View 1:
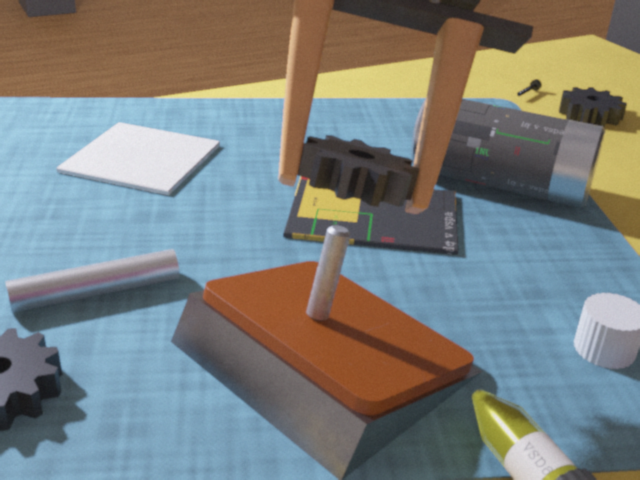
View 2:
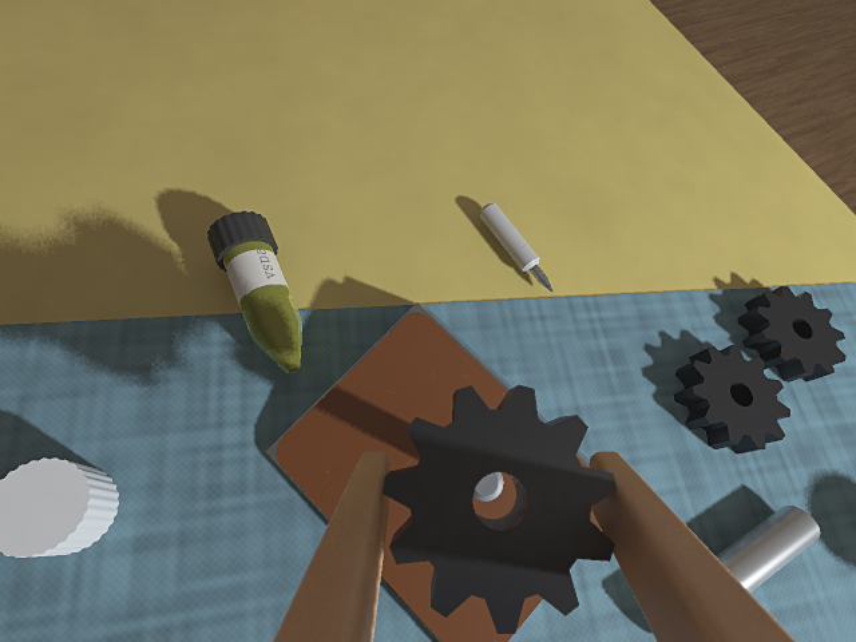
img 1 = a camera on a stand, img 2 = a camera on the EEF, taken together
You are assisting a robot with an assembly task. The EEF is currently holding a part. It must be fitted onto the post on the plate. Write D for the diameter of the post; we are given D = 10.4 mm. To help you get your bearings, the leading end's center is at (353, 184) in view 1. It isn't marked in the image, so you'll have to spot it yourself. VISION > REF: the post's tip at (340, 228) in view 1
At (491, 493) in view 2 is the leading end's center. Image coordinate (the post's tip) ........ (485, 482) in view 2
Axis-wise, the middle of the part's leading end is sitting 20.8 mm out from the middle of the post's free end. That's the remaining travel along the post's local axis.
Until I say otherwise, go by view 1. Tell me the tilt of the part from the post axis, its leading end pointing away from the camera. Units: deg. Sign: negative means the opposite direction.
0
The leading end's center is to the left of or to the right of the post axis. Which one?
right
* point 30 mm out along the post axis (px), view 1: (357, 163)
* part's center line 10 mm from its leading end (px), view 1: (359, 162)
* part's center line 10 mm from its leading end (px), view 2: (497, 498)
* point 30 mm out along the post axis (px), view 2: (501, 496)
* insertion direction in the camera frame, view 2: [0.00, 0.23, 0.97]
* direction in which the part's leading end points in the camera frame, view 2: [0.00, 0.23, 0.97]
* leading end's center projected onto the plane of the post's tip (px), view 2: (482, 484)
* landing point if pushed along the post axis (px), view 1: (342, 228)
